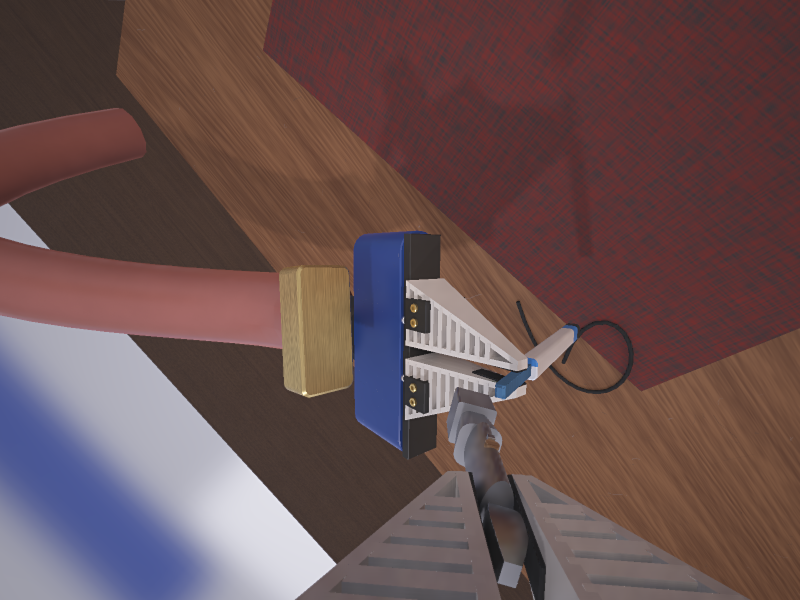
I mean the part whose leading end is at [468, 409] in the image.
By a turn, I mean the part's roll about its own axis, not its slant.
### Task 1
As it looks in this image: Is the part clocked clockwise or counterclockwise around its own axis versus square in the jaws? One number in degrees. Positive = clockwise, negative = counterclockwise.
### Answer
13
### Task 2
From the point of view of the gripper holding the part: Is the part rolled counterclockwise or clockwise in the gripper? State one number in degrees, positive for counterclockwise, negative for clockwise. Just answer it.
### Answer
-13
